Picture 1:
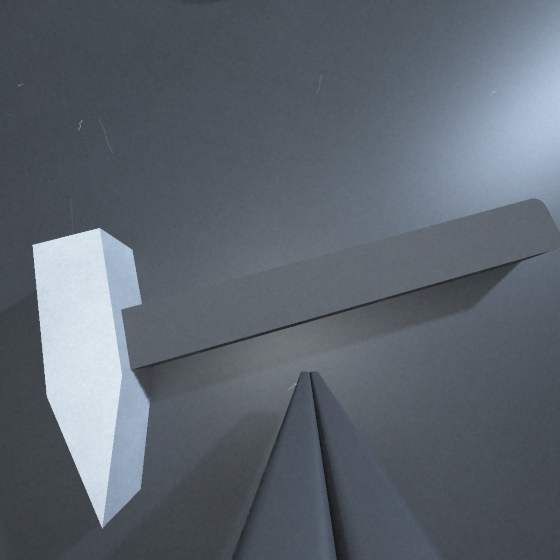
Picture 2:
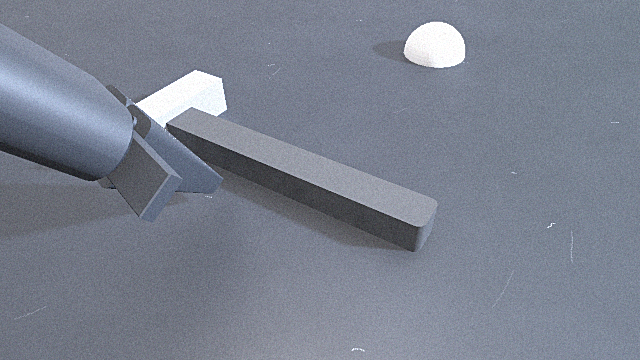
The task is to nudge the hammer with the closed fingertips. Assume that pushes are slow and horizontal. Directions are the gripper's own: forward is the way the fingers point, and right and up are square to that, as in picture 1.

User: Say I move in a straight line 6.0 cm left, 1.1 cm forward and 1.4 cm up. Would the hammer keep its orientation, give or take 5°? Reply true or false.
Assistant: false
